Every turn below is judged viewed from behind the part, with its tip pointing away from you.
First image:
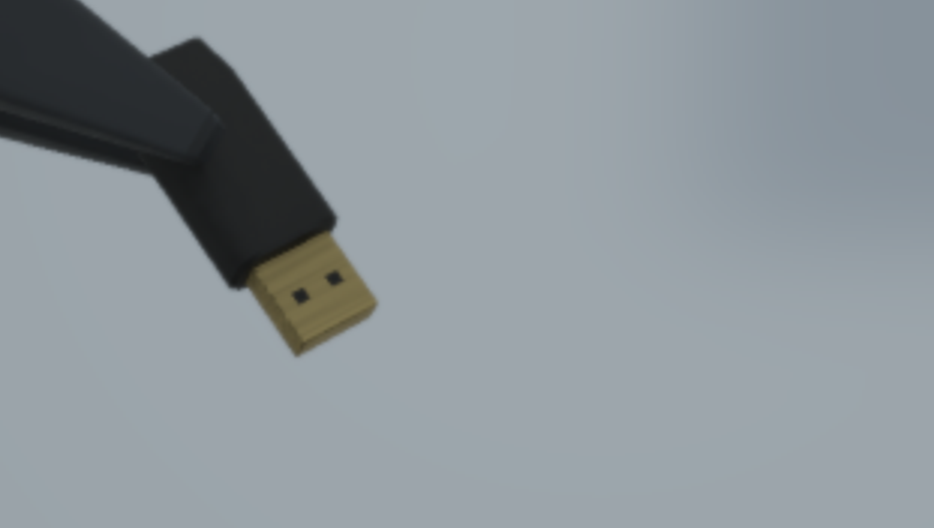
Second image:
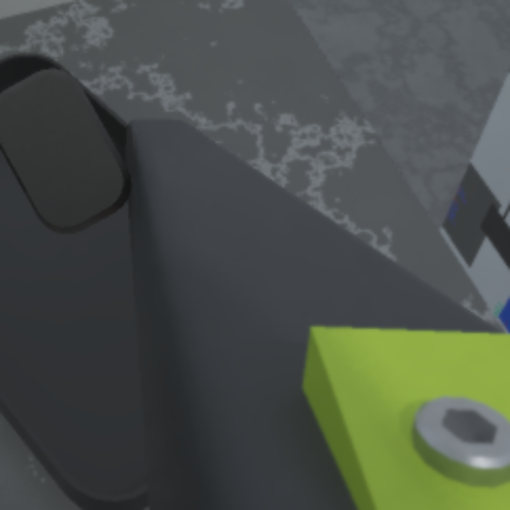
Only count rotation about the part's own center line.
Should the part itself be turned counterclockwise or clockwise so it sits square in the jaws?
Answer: Clockwise
